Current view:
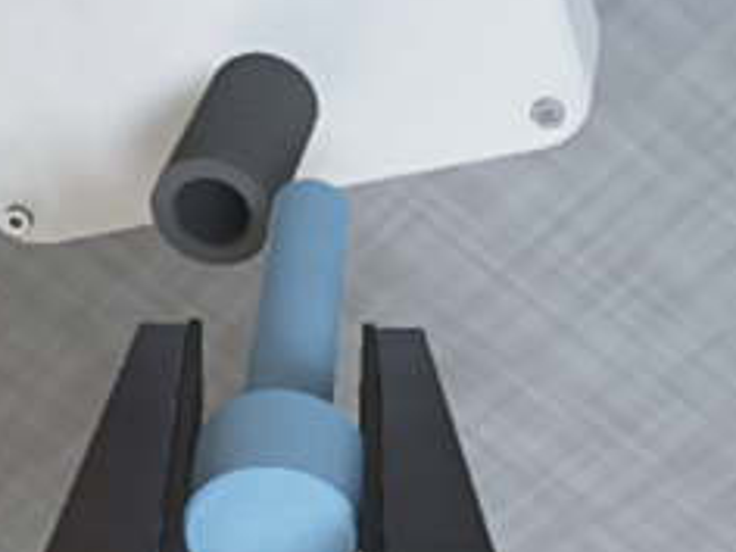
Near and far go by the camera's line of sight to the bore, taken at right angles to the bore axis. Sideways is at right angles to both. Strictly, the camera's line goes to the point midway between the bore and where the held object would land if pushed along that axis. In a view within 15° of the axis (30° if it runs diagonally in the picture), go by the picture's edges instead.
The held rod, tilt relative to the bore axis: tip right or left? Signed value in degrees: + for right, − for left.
-8
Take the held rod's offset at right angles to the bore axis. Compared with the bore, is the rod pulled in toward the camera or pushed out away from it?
Pulled in
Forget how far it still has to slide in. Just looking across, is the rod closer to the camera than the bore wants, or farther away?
closer
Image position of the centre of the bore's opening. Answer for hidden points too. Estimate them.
[211, 213]
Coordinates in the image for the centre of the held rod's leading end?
[310, 210]
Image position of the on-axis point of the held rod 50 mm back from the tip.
[273, 520]
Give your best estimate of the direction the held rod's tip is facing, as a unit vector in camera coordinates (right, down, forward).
[0.06, -0.57, 0.82]
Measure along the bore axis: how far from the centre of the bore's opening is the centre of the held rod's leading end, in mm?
0.8 mm
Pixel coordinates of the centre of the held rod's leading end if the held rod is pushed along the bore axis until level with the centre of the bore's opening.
[312, 207]
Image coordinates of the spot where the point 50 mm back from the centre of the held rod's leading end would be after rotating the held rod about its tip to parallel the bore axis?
[194, 512]
